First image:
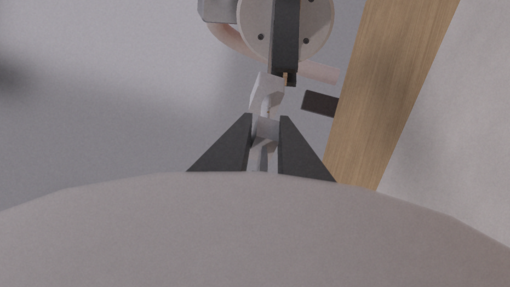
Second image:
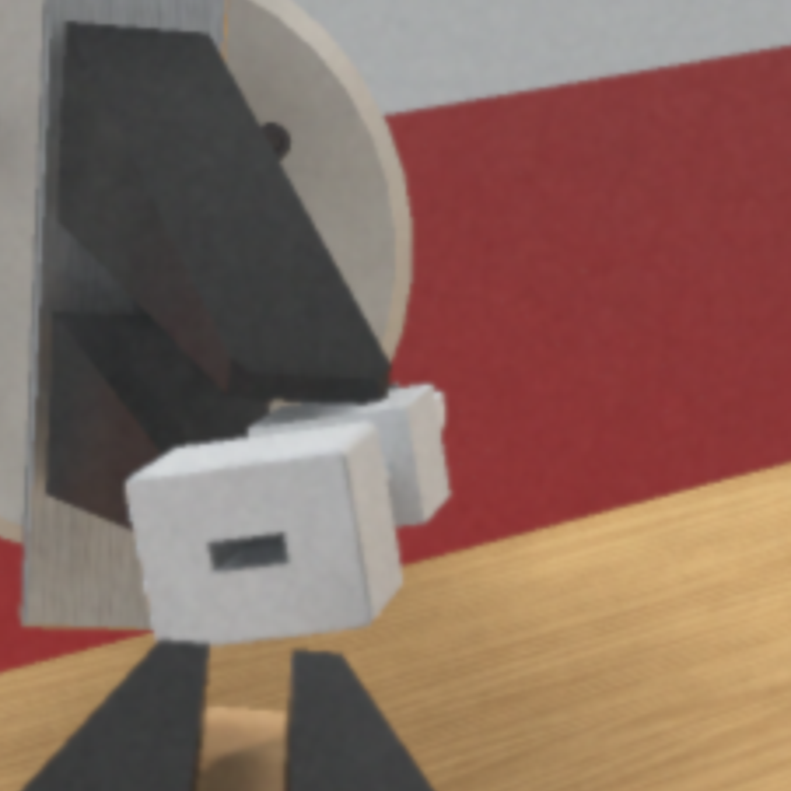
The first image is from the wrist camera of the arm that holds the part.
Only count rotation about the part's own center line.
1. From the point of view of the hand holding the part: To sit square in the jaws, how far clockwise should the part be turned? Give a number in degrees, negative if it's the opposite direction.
-15
